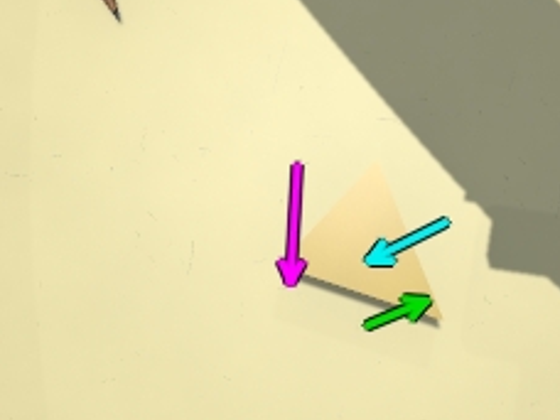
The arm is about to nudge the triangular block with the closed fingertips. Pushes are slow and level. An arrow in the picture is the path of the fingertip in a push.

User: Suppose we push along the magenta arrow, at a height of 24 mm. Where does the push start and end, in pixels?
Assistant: From [297, 166] to [290, 282]

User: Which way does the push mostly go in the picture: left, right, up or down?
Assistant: down

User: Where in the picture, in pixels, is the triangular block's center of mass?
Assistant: [366, 248]

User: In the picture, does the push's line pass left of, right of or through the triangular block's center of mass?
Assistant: Left of it

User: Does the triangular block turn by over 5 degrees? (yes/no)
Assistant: yes
